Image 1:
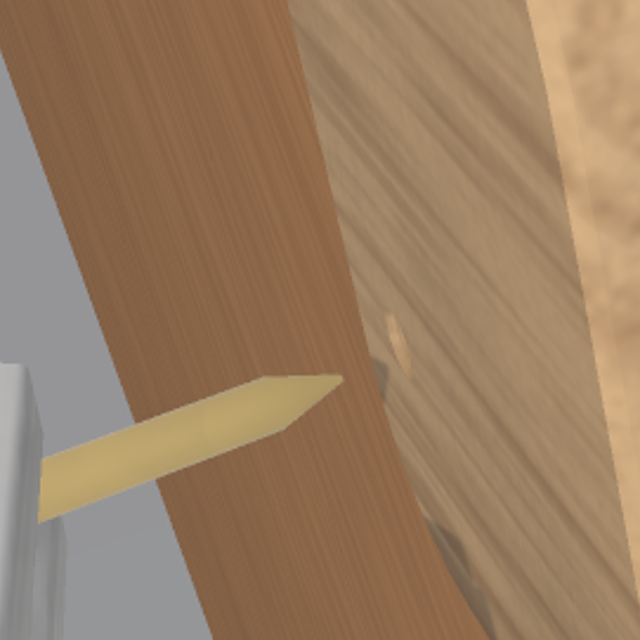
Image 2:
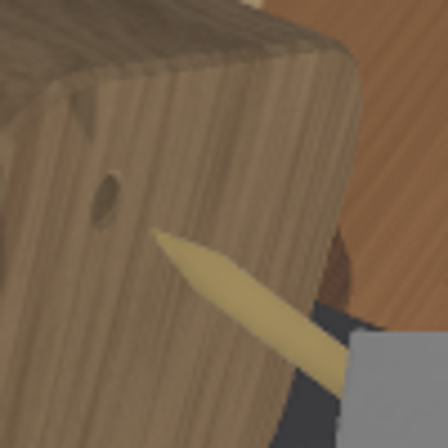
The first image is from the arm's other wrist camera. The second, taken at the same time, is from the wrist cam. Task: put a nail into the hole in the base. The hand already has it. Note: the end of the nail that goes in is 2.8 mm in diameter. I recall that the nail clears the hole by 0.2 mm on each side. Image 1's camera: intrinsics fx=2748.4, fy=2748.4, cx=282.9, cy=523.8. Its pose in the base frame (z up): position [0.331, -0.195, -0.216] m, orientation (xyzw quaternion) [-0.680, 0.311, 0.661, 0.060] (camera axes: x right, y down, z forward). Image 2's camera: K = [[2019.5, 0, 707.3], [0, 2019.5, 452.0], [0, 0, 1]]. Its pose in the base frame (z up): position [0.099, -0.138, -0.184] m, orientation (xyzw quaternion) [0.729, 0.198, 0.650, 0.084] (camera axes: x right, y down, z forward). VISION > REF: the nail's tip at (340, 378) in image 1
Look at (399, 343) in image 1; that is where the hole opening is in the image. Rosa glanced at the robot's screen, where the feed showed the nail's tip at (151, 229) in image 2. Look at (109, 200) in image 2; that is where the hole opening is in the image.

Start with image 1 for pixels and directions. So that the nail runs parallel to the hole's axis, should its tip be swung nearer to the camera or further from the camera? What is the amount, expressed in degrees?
22° nearer
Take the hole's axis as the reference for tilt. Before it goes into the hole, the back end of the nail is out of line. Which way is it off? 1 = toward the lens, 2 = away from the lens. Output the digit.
1
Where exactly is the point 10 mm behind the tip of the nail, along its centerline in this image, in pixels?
(174, 440)
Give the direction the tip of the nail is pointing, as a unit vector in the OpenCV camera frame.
[0.82, -0.33, 0.47]
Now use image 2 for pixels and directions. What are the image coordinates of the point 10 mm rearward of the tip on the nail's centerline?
(284, 329)
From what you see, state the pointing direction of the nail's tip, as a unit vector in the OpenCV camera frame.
[-0.79, -0.60, -0.13]
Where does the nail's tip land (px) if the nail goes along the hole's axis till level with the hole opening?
(103, 209)
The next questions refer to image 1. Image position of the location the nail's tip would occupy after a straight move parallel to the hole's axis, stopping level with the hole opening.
(404, 356)
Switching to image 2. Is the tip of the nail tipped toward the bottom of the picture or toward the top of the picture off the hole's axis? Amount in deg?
15° up
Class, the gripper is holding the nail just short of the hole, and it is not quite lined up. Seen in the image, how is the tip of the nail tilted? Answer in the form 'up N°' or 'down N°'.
up 15°
